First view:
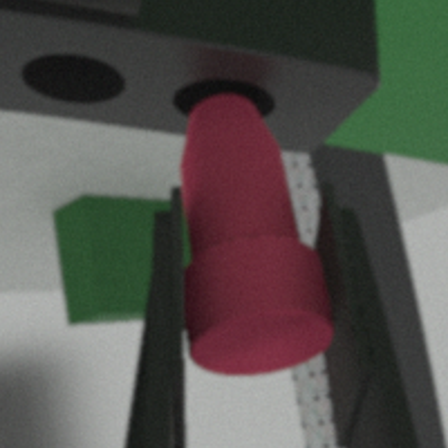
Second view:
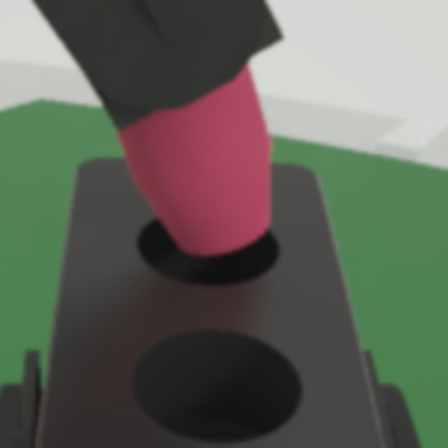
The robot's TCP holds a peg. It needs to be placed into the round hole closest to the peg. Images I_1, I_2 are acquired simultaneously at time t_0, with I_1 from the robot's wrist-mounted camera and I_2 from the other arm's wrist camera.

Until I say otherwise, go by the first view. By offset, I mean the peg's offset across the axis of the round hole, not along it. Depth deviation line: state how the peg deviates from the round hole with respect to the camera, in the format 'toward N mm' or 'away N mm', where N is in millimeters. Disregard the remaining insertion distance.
away 2.1 mm
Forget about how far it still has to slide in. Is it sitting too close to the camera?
No
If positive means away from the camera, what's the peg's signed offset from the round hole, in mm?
+2.1 mm
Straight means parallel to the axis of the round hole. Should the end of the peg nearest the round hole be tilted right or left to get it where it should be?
right
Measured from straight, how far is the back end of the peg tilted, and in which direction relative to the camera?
17°, toward the camera
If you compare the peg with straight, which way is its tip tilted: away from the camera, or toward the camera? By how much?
Away from the camera, 17 degrees
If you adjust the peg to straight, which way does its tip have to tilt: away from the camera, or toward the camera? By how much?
Toward the camera, 17 degrees
